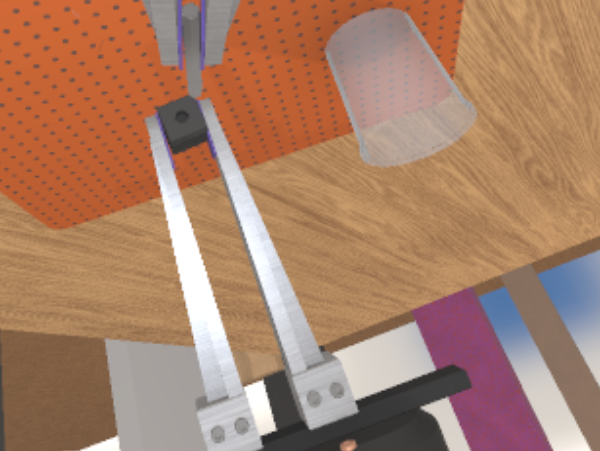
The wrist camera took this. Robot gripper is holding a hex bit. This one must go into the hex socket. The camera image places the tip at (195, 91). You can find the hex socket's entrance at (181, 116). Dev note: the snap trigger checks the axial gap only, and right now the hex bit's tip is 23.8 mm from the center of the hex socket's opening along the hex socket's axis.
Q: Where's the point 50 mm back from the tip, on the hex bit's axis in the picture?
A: (191, 25)

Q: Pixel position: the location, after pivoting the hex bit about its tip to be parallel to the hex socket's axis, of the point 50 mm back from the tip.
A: (193, 29)

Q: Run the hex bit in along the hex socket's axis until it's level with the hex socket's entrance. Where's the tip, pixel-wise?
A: (195, 112)

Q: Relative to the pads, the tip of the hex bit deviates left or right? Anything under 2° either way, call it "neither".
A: neither

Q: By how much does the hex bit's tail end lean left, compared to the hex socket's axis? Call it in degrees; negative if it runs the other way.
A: 1

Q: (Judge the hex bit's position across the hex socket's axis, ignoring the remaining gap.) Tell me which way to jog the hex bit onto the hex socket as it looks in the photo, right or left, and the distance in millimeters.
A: Left, 5 millimeters

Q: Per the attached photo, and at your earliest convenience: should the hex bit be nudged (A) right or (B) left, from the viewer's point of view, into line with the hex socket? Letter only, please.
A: B

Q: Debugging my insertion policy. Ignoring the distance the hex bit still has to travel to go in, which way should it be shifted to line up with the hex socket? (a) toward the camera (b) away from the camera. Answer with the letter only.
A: a

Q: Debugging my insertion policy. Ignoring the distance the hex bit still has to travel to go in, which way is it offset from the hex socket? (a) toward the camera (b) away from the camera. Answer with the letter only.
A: b

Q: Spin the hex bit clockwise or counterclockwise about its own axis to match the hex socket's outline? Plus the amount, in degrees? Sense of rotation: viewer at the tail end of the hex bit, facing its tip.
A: Hard to tell from this view: somewhere between 24° clockwise and 12° counterclockwise. I'd look again from closer, or from another side.
